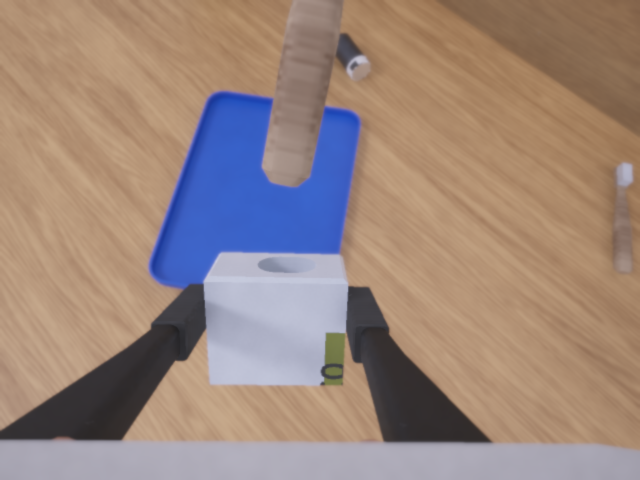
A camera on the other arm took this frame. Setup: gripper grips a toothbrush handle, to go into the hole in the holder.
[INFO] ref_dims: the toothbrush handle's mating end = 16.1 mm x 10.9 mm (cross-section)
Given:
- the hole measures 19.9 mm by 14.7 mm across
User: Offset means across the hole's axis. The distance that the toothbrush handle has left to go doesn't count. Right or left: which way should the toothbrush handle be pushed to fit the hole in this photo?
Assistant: It should be pushed to the right.

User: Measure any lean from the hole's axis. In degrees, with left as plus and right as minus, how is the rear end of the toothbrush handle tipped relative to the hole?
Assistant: -10°

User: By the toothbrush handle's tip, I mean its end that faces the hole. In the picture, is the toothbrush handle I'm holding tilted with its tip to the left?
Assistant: Yes

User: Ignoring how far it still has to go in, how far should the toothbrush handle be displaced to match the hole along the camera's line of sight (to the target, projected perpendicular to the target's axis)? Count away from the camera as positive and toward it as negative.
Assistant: -5 mm

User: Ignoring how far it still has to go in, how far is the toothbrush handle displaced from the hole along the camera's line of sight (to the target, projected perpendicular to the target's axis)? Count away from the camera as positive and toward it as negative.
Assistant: +5 mm

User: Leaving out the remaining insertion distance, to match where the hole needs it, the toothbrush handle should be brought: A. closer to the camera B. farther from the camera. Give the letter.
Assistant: A

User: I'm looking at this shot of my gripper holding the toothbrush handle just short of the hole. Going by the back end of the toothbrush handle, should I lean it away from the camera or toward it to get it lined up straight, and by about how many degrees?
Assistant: Away from the camera, 2°

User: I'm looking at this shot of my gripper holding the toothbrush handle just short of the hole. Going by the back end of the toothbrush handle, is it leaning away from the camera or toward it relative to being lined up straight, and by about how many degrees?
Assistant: Toward the camera, 2°

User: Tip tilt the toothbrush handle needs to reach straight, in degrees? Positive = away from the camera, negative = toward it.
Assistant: -2°
